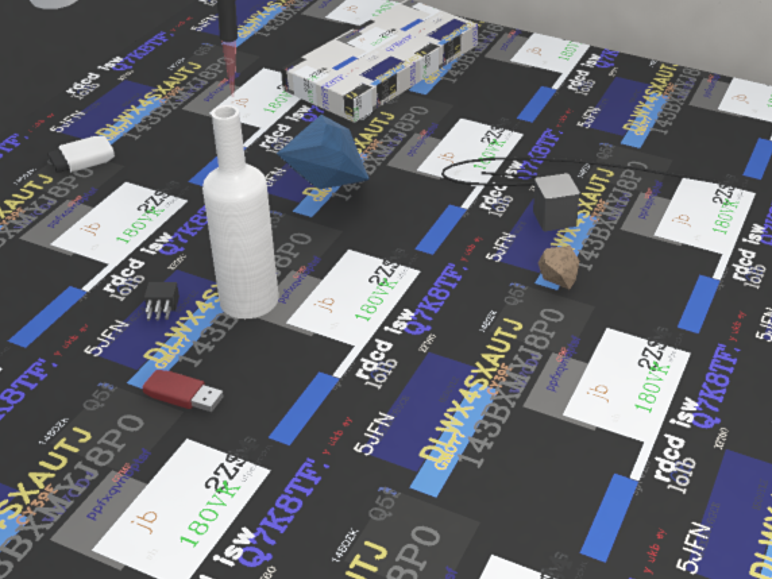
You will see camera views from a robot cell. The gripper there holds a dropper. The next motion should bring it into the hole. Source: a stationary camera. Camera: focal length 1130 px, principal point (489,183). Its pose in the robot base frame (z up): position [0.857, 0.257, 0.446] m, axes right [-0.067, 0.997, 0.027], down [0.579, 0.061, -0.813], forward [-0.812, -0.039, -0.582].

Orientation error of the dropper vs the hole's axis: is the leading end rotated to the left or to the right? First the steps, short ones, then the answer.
Leading end at (232,96)
50 mm back along its center line: (226,6)
If it were straight, that would be at (222,9)
The difference has a component of 4.8 px to the right
At about 2.07 px/mm, that's 4.8 / 2.07 = 2.3 mm
Its tail end leans asin(2.3 / 50) = 3° that way, so its leading end points to the left
Final answer: Left
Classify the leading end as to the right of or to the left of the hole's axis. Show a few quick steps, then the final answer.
Leading end at (232,96), hole at (225,112)
Gap along the axis ≈ 9.0 mm
Pushed straight in, it lands at (234,111)
Its miss has a component of 9.4 px to the right
Scale that way ≈ 1.96 px/mm
Offset = 9.4 / 1.96 = 4.8 mm
Final answer: Right
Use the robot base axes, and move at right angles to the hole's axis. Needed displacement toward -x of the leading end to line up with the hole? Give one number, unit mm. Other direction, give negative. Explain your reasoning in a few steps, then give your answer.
Move to the right ≈ -4.8 mm, along [-0.31, 0.95, 0.00]
Move further from the camera ≈ 0.0 mm, along [-0.95, -0.31, 0.00]
x: -4.8 × -0.31 + 0.0 × -0.95 = 1.5 mm
Final answer: -1.5
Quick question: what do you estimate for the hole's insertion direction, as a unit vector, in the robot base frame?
[0.00, 0.00, -1.00]
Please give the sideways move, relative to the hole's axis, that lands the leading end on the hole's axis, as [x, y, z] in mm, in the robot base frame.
[1.5, -4.5, 0.0]
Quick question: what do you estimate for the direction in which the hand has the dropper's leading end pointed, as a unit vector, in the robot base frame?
[0.06, -0.03, -1.00]
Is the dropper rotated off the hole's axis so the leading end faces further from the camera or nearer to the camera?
Nearer
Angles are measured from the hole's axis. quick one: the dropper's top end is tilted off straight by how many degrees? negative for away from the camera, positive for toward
-3°
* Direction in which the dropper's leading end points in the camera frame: [-0.06, 0.85, 0.53]
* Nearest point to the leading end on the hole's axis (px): (223,97)
